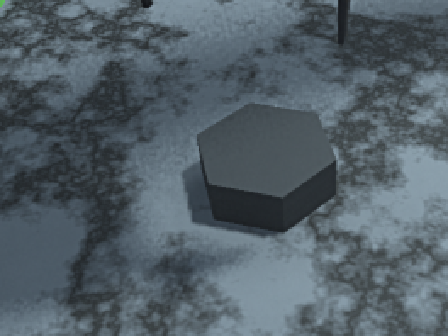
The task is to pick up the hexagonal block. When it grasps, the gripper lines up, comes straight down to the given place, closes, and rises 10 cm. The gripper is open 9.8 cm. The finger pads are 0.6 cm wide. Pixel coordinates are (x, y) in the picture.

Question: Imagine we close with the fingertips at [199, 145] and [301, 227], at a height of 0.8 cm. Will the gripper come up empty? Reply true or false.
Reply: false
